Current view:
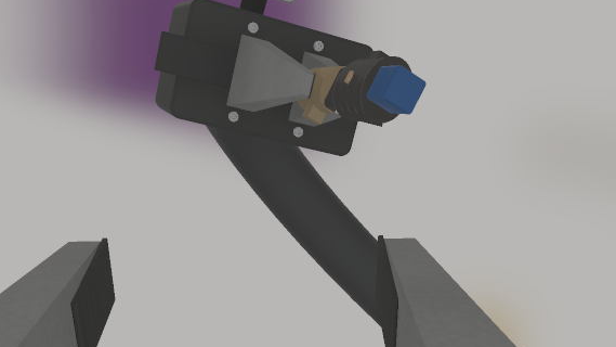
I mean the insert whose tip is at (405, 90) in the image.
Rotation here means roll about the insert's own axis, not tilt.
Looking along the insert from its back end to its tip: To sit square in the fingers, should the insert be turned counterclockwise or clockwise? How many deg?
clockwise, 16 degrees
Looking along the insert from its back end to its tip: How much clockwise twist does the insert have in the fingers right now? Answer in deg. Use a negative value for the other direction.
-16
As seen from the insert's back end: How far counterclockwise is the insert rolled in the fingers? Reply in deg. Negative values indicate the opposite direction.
16
